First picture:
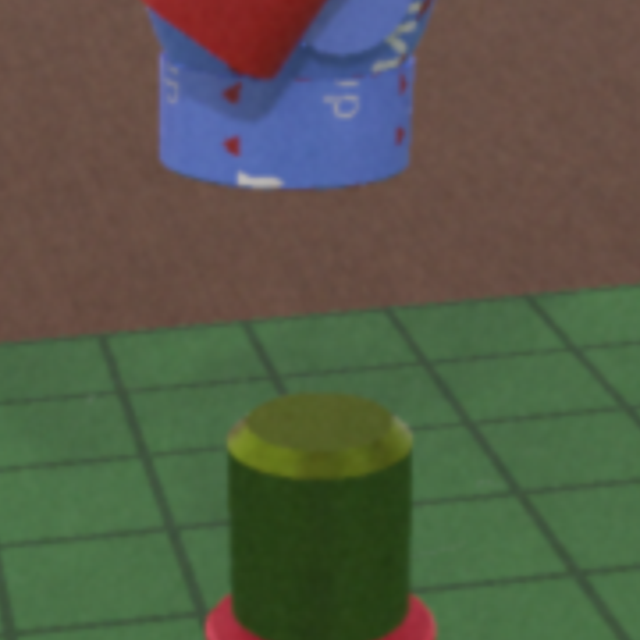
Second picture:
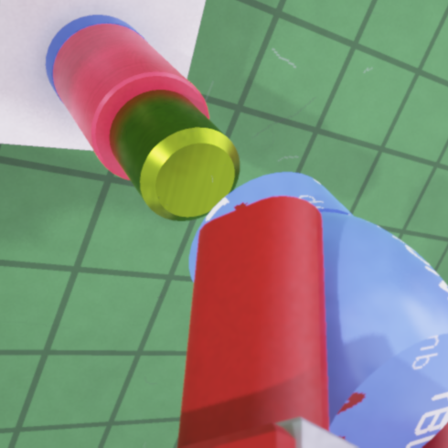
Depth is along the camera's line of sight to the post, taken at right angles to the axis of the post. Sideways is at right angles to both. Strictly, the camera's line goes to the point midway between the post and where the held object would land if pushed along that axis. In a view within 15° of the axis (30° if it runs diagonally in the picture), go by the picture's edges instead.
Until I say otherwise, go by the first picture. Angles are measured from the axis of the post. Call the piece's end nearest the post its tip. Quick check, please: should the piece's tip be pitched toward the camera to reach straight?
No
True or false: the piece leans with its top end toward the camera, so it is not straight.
False
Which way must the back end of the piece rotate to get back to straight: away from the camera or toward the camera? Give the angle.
Toward the camera, 3.8°
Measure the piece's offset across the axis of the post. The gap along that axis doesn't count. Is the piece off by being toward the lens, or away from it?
Toward the lens, 2.7 mm.
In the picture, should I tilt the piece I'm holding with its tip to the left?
No
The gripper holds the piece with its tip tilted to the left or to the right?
The tip is tilted to the left.
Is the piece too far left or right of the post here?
left
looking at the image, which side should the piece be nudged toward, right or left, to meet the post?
right
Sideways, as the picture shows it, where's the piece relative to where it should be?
Too far left
